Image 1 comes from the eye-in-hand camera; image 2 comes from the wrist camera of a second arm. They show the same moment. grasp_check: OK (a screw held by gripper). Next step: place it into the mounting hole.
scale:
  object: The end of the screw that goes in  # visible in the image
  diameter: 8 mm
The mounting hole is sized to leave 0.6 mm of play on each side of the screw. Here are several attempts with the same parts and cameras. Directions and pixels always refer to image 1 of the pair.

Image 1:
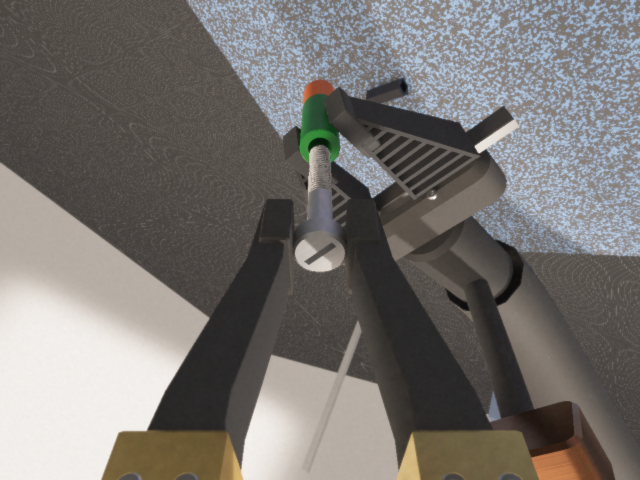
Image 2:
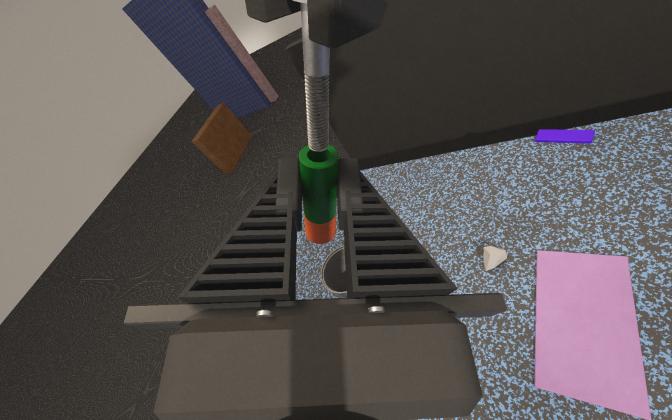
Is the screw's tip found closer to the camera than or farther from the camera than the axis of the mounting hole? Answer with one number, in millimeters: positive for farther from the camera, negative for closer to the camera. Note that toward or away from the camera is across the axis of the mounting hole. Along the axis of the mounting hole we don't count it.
0.0
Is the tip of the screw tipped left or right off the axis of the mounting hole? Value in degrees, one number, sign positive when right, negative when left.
0
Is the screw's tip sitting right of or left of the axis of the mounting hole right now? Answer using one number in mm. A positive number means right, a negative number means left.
0.0

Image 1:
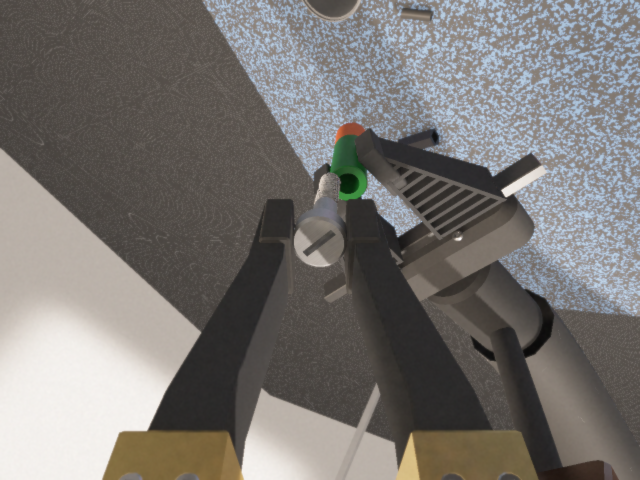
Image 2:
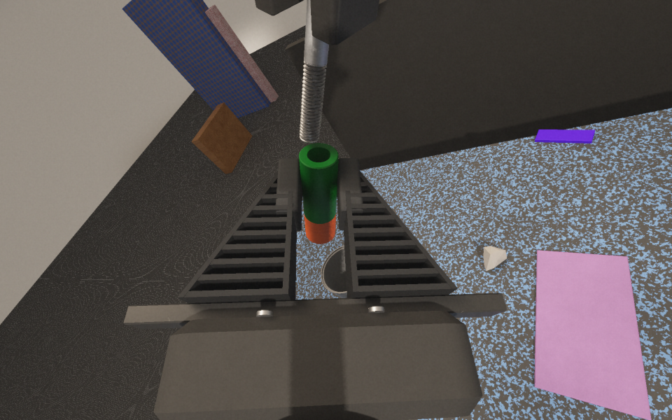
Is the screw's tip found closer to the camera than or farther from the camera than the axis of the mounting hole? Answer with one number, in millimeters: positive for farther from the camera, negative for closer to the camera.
-1.6
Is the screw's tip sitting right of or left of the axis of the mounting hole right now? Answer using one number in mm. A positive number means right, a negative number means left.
-7.0

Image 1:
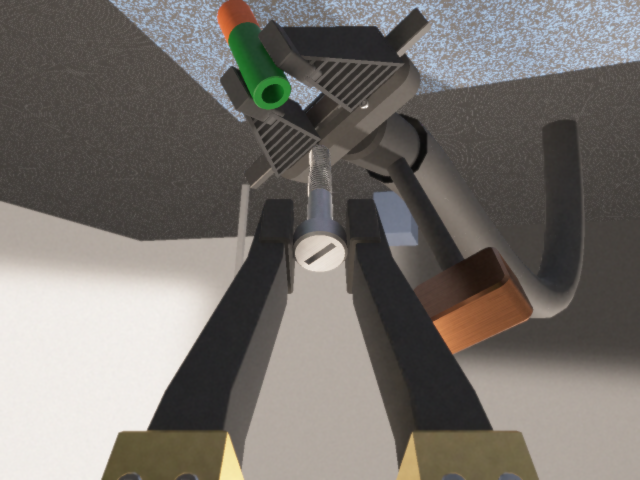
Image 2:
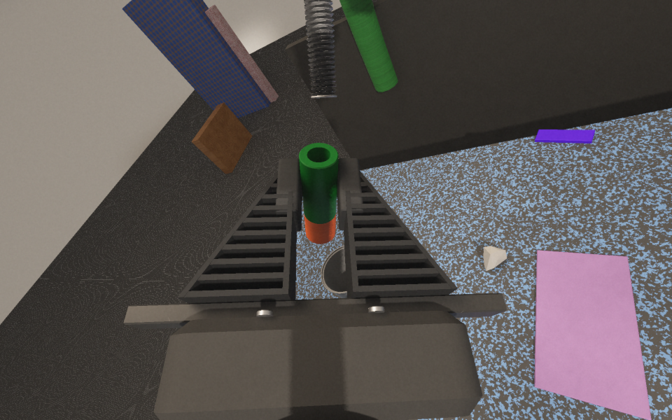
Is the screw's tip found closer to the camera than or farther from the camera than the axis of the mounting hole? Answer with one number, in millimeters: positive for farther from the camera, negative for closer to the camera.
8.3
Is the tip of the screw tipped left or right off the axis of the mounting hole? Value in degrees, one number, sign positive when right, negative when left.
14
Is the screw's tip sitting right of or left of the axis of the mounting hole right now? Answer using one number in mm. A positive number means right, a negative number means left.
5.6

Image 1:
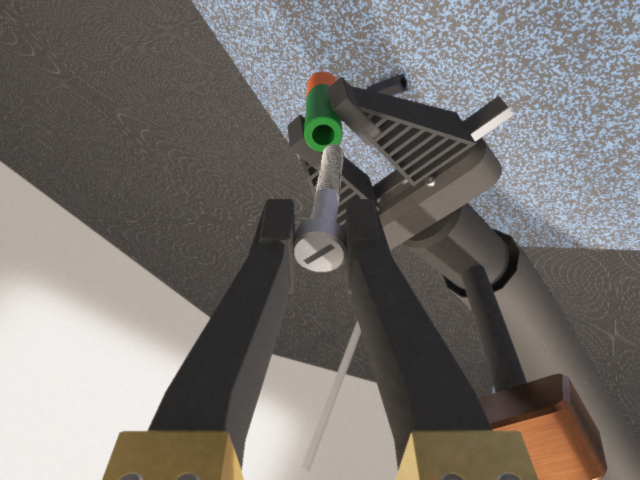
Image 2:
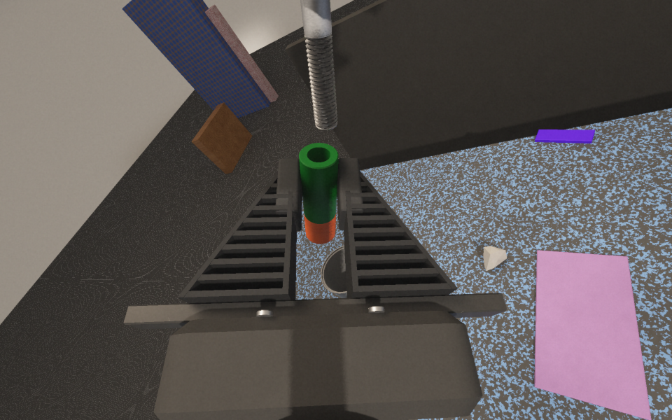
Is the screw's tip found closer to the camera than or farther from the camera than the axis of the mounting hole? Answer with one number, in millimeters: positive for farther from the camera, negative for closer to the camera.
-0.2
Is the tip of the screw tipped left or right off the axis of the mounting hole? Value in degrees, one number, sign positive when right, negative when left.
6
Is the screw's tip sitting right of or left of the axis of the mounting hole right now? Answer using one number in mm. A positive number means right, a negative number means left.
3.7

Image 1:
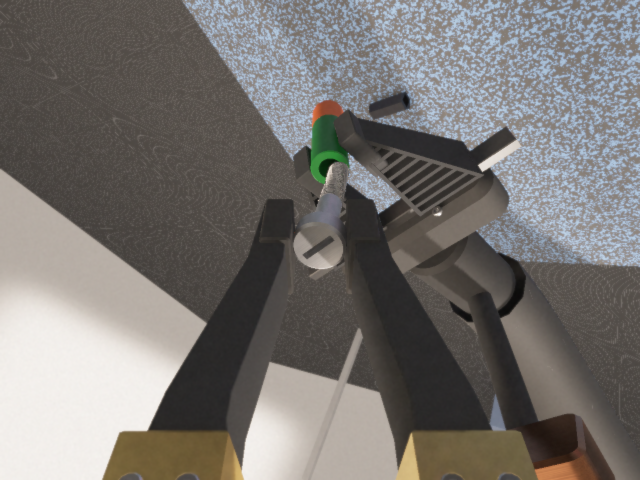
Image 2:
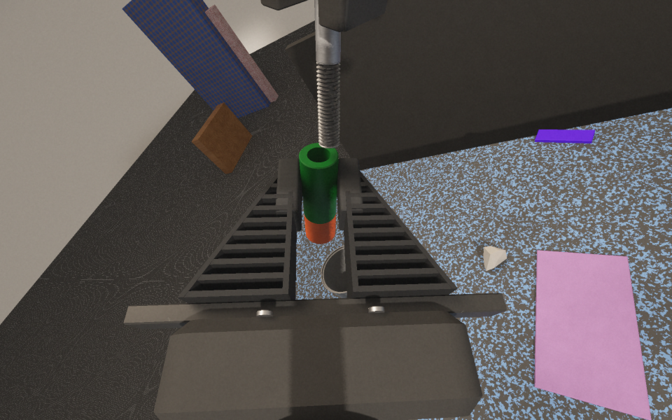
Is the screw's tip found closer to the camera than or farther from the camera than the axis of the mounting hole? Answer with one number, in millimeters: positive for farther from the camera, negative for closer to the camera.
-2.0
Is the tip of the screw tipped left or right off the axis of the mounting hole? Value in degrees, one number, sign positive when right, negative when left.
8
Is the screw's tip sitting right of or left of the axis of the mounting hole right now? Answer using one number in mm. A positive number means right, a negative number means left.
3.5

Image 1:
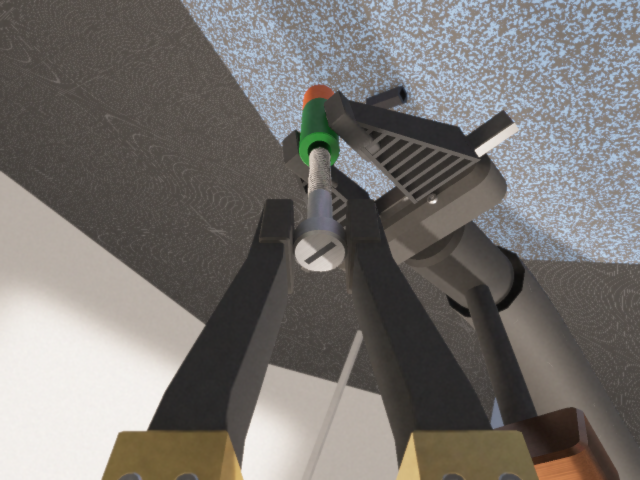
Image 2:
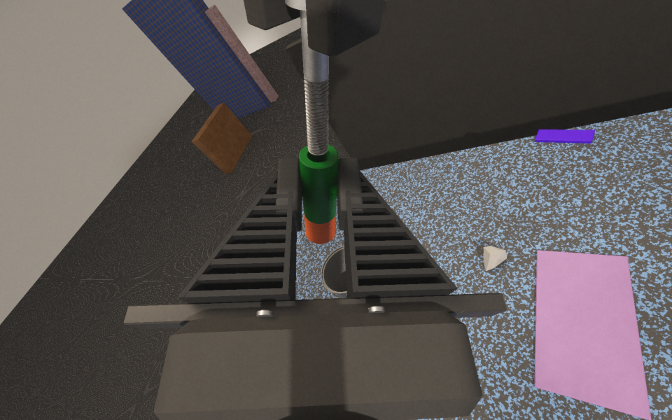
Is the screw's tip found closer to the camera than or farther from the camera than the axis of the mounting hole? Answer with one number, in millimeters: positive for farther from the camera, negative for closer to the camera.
0.5
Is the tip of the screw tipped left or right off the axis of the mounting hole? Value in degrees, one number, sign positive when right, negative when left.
0
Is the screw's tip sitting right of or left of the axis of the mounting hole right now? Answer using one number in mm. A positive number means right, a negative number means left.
0.2
